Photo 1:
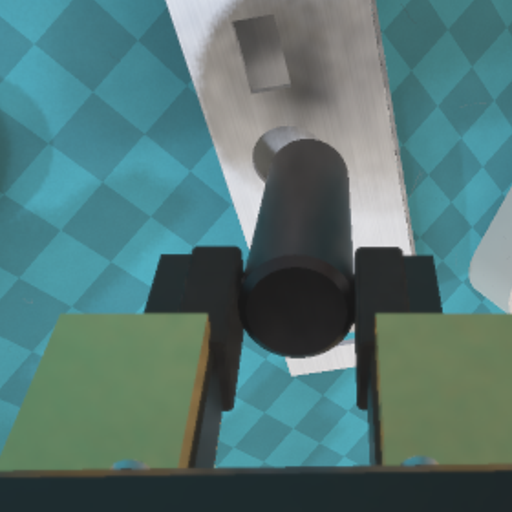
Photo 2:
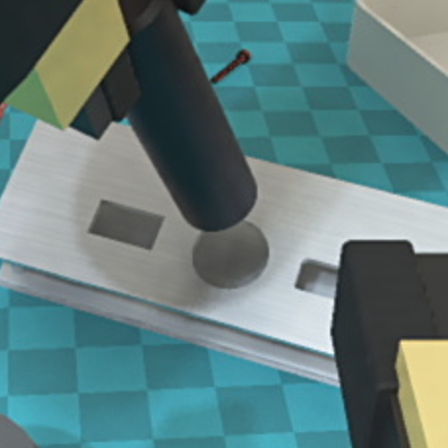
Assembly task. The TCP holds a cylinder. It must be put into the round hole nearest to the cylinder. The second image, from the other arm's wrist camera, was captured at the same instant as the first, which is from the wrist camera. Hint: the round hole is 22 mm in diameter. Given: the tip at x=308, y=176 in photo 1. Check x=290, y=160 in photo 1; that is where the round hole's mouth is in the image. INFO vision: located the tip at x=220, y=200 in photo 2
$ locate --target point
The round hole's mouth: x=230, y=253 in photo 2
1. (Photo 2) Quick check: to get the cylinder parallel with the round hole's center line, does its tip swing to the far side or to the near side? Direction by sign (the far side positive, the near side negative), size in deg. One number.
+8.2
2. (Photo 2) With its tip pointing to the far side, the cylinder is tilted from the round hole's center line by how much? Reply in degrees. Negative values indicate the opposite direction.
-8.2
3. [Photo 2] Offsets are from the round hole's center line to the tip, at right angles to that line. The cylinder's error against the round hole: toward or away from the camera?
Away
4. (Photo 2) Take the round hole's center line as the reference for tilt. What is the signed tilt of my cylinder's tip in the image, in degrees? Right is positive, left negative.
8.6°
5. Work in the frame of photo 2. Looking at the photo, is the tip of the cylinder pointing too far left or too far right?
It's pointing too far right.
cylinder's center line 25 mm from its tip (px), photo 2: x=191, y=145
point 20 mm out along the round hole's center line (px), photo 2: x=222, y=220
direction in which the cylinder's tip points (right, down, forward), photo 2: [0.28, 0.45, 0.85]
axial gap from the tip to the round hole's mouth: 17 mm
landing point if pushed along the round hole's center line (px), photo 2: x=227, y=229
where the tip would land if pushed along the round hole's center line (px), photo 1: x=310, y=146
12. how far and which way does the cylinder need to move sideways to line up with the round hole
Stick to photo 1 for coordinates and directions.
6 mm left
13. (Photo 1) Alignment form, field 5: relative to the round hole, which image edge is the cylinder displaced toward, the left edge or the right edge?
Right edge
